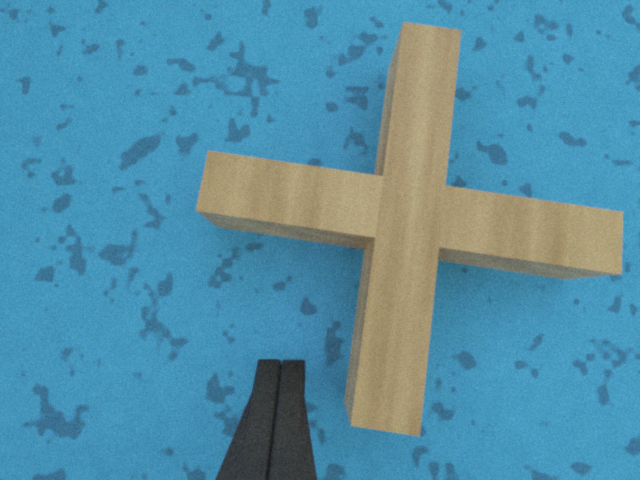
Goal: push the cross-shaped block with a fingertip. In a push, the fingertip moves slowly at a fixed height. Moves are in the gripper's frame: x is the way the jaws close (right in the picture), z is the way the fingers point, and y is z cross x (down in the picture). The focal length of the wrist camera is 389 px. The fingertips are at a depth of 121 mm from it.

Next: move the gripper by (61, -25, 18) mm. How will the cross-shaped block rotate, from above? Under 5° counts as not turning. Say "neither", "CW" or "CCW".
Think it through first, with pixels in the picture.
The push goes from (282, 366) to (472, 273).
In the picture, it goes mostly right.
The center of mass is at (401, 220).
The push's line passes below the center of mass.
Pushing right, below the center of mass, turns it counterclockwise.
Answer: CCW

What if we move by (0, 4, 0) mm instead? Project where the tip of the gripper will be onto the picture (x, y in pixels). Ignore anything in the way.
(282, 375)
